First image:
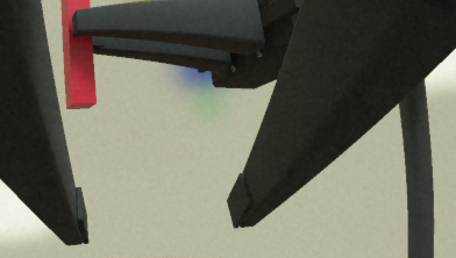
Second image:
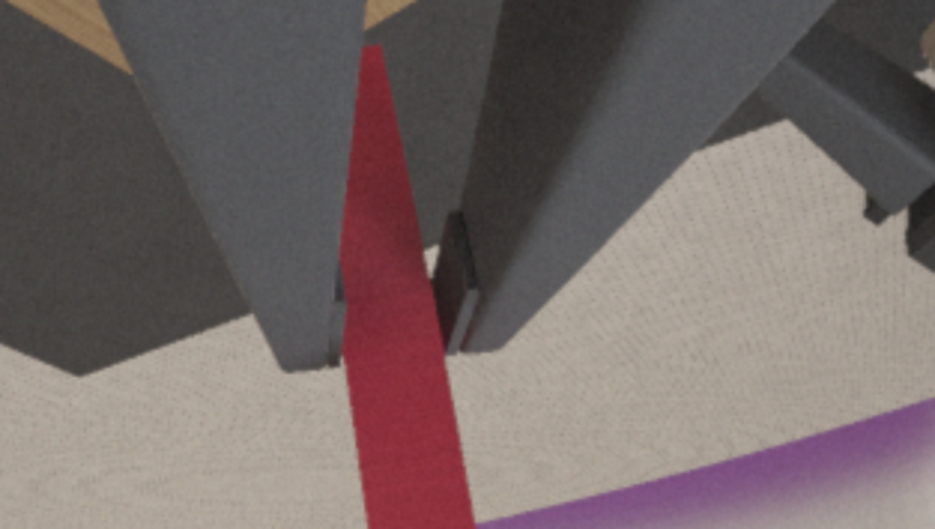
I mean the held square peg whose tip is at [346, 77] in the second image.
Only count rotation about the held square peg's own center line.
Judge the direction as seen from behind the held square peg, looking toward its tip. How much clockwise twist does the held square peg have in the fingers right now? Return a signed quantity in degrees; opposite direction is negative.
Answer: -12

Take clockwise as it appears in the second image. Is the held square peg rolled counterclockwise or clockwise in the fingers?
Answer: Counterclockwise
